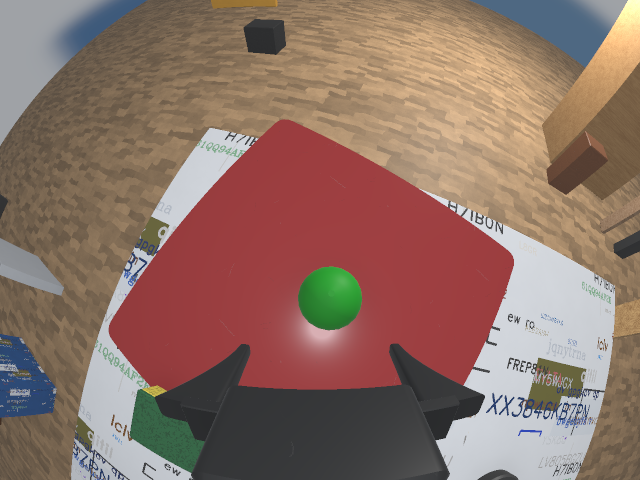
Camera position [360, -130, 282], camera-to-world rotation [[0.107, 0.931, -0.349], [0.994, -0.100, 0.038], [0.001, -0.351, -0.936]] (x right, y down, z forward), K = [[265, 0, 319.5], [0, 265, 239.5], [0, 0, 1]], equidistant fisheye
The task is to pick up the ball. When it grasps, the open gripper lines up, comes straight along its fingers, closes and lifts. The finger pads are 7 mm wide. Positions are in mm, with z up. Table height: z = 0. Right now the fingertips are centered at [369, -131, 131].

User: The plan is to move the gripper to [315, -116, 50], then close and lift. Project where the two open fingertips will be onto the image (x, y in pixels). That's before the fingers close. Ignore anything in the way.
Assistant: [285, 282] and [373, 281]

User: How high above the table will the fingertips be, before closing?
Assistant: 50 mm

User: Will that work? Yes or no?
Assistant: No

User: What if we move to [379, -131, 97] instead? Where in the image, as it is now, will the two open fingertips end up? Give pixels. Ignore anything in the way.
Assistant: [263, 360] and [378, 360]

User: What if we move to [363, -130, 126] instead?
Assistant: [253, 338] and [388, 337]
